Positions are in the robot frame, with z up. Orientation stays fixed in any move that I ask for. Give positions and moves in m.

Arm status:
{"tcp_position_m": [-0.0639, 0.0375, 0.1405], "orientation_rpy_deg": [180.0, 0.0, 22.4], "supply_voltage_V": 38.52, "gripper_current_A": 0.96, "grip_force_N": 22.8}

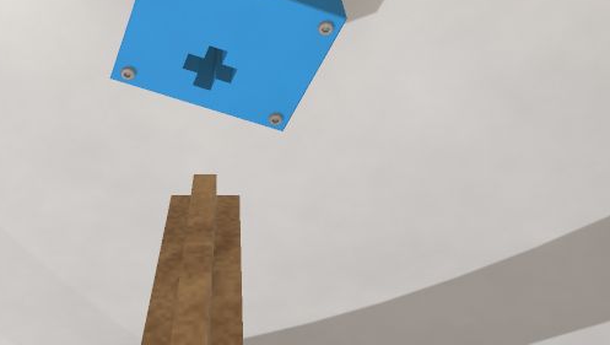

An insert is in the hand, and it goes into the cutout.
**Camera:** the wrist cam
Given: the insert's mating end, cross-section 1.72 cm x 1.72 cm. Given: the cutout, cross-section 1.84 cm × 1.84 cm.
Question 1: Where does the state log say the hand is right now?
[-0.0639, 0.0375, 0.1405]

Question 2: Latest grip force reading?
22.8 N

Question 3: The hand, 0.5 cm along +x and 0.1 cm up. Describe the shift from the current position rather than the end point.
[0.0050, 0.0000, 0.0010]
